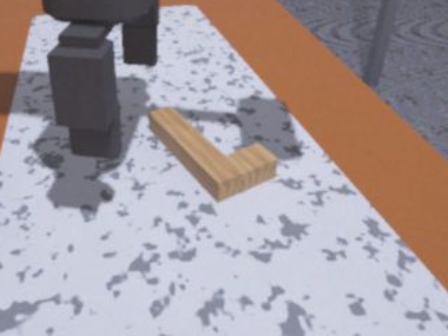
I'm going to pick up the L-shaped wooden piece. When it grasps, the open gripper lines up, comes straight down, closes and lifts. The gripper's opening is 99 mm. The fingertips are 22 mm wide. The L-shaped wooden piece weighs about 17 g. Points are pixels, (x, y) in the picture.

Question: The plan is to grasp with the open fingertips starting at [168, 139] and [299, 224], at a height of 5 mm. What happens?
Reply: A finger hits the L-shaped wooden piece on the way in.
